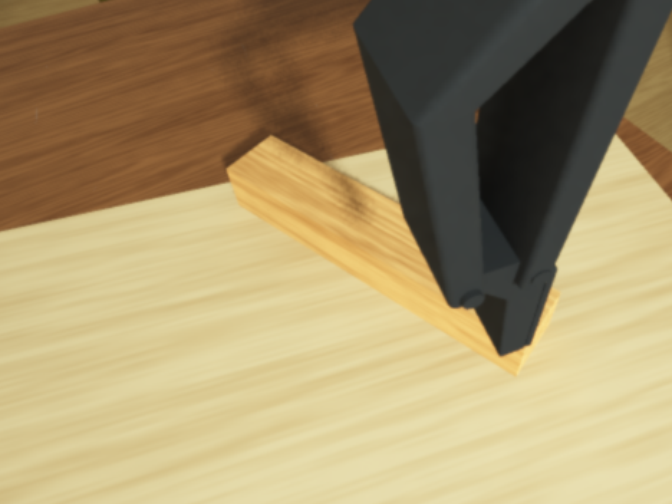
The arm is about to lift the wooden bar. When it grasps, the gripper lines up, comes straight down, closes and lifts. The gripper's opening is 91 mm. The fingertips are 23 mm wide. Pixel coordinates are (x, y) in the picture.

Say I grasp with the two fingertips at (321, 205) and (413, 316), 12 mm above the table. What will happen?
A finger hits the wooden bar on the way in.
